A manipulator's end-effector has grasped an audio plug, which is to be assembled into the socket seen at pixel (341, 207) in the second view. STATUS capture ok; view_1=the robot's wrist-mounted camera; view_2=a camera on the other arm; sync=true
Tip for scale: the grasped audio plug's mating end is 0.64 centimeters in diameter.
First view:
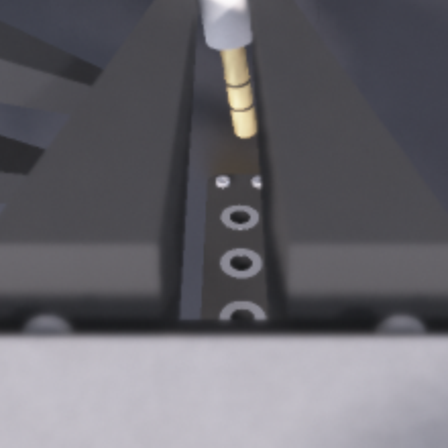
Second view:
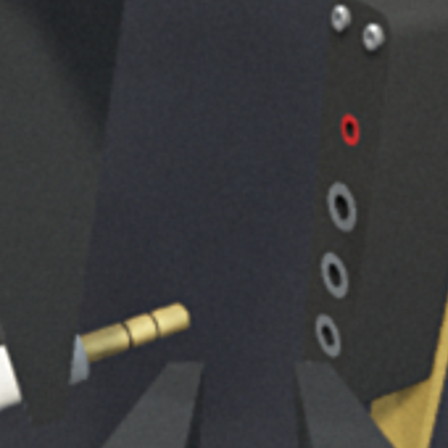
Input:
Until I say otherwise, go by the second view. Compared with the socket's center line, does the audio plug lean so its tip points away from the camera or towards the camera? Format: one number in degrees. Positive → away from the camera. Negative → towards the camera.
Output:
10
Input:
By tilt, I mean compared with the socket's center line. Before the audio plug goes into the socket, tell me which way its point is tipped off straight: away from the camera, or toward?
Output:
Away
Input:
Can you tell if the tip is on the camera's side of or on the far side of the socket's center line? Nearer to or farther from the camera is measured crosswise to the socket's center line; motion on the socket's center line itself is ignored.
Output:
Far side
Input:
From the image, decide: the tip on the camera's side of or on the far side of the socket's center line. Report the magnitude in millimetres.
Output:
13.4 mm to the far side
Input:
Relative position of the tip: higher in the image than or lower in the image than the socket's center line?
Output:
Lower
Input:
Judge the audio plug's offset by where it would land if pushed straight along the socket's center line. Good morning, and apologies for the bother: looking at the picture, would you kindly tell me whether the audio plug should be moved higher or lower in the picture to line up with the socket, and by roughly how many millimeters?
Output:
Higher, by 15.1 mm
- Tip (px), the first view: [246, 132]
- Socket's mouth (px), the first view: [242, 318]
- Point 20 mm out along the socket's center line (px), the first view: [243, 255]
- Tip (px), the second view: [183, 315]
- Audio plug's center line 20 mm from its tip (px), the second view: [113, 339]
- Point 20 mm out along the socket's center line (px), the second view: [272, 226]
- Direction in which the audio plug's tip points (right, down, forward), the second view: [0.80, -0.30, 0.53]
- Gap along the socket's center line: 43.7 mm
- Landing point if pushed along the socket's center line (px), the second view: [332, 270]
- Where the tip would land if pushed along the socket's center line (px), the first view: [245, 264]
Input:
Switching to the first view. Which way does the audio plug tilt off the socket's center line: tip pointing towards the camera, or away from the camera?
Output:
Away
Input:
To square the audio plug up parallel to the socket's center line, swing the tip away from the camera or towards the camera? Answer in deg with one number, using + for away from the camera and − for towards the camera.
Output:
-5
